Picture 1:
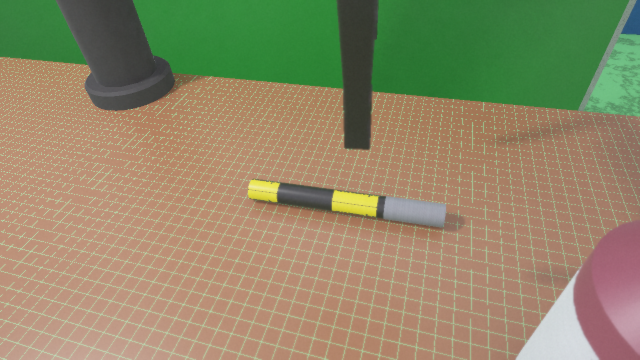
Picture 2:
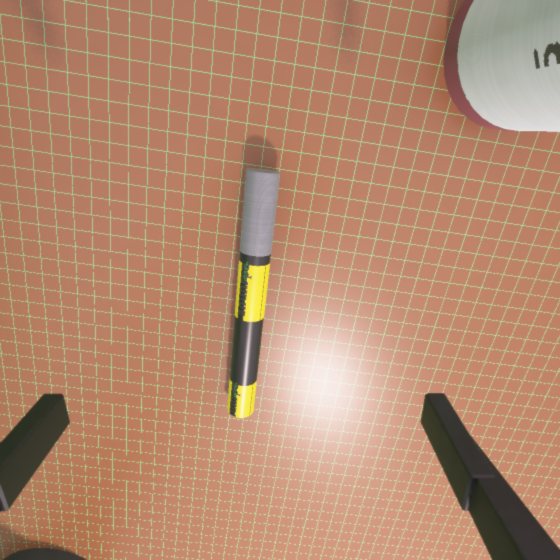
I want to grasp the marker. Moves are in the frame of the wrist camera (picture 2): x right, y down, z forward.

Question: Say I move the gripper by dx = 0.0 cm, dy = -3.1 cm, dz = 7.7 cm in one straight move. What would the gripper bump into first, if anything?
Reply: Nothing
